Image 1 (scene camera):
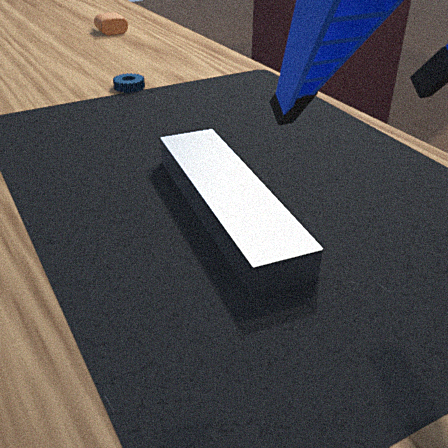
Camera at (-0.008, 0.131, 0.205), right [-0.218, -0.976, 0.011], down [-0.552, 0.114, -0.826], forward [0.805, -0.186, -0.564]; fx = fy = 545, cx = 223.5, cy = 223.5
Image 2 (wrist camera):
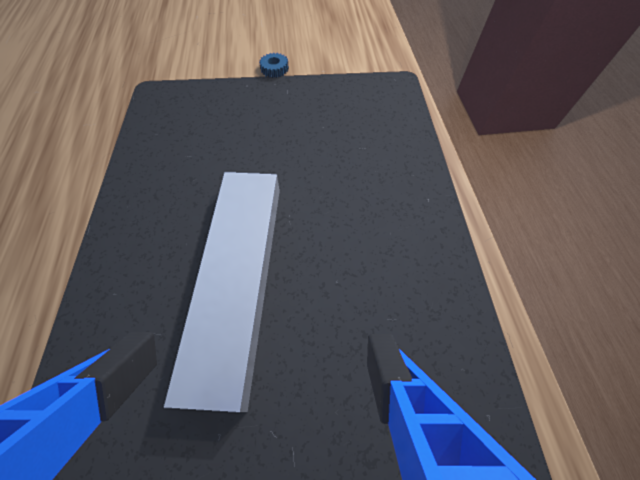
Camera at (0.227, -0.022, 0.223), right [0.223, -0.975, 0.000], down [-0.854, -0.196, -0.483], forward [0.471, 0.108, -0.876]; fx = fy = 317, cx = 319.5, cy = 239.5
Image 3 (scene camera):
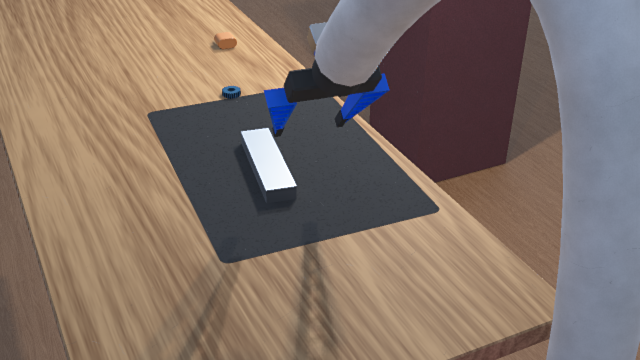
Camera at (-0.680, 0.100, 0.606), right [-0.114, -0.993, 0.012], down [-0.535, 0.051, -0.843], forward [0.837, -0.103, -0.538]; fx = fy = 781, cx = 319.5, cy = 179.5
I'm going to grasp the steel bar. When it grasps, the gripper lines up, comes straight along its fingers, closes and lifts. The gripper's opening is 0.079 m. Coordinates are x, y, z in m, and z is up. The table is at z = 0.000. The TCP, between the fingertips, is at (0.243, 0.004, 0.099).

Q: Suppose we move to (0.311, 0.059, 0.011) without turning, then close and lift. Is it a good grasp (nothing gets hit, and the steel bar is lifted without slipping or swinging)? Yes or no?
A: Yes

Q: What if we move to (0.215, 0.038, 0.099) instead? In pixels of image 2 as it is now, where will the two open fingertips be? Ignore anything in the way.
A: (29, 405) and (257, 407)

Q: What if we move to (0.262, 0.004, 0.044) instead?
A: (217, 330) and (359, 331)

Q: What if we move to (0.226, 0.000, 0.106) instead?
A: (132, 397) and (372, 399)

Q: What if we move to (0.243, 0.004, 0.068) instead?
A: (185, 360) and (356, 362)

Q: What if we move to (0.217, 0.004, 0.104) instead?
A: (111, 426) and (357, 429)

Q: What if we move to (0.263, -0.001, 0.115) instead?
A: (175, 286) and (396, 288)

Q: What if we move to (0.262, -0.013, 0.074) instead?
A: (233, 323) and (402, 325)
